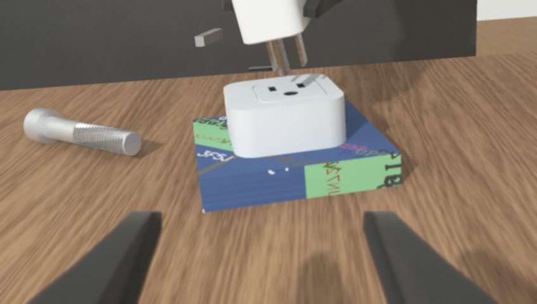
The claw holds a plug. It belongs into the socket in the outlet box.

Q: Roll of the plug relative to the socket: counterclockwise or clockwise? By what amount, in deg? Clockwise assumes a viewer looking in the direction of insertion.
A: 21° clockwise

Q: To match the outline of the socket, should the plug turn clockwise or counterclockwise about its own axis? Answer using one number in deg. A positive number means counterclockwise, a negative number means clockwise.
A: 21

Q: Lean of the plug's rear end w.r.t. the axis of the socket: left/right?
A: Left

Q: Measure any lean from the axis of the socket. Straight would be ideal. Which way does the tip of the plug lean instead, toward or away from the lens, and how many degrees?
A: Away from the lens, 2°

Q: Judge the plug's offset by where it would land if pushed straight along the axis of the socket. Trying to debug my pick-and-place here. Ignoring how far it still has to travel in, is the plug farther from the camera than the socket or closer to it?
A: Closer

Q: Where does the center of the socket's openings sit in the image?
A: [288, 90]

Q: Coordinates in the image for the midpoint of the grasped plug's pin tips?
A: [288, 70]

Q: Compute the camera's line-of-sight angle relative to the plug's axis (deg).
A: 75

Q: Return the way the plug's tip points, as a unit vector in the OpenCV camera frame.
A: [0.25, 0.89, 0.37]

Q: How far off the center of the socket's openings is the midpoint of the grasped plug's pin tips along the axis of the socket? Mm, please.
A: 9.6 mm

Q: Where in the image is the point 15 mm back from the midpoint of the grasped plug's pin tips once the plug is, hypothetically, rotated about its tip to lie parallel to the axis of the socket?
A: [285, 35]
